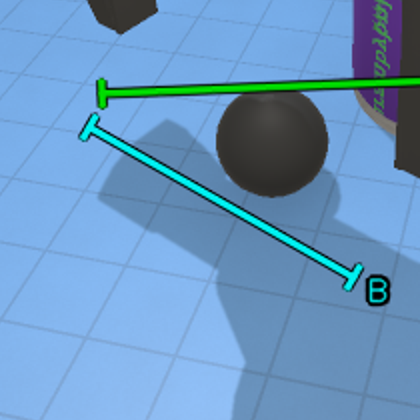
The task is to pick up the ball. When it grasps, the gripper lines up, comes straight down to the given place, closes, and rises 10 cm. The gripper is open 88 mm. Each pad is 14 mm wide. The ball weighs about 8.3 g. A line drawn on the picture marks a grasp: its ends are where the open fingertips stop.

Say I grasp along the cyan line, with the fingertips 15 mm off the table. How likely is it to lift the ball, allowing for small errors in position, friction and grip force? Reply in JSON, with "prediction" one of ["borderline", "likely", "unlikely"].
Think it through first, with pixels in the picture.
Open fingertips: (89, 127) and (353, 277)
Way in: clear.
Between the pads: nothing. They close 3 mm to the side of it.
Answer: {"prediction": "unlikely"}
